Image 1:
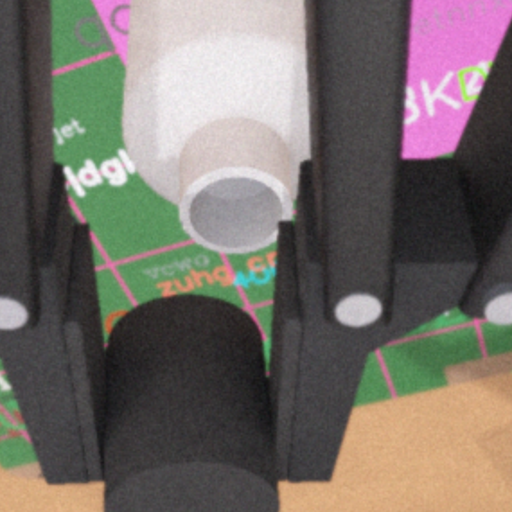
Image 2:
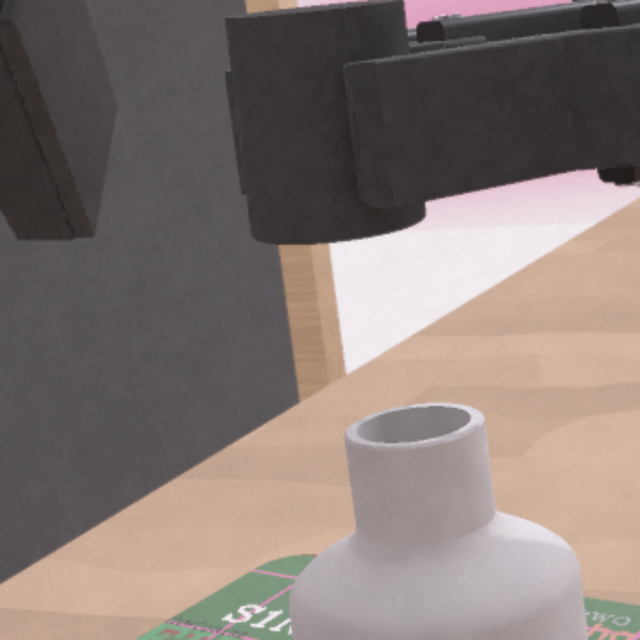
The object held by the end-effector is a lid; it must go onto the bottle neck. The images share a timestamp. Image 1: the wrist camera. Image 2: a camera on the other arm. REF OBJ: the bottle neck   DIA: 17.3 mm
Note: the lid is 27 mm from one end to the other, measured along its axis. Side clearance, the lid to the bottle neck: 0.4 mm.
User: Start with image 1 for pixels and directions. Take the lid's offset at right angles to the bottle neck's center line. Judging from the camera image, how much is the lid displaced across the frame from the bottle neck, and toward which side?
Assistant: 7.6 mm toward the left

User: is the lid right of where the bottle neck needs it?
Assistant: no

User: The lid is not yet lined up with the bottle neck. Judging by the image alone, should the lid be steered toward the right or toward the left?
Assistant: Toward the right

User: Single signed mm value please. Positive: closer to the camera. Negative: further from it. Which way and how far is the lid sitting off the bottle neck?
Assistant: -2.3

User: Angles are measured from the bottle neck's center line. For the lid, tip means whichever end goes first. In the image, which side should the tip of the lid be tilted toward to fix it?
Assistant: Right

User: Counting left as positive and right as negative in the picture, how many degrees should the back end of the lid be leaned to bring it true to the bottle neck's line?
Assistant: 2°

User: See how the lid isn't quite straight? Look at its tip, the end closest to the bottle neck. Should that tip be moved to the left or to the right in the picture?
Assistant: Right
